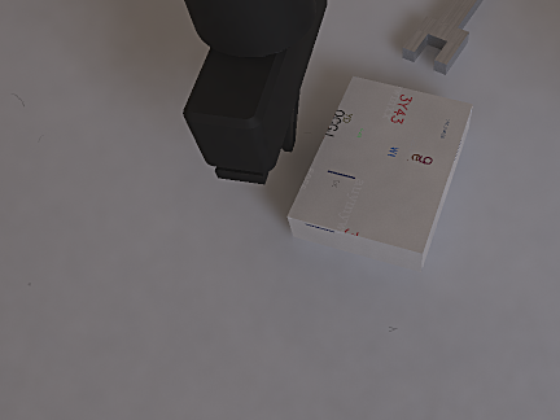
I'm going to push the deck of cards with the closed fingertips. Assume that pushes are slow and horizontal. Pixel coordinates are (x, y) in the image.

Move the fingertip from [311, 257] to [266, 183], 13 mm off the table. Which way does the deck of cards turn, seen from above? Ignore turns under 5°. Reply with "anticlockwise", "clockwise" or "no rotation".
clockwise

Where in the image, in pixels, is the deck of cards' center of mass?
[385, 169]
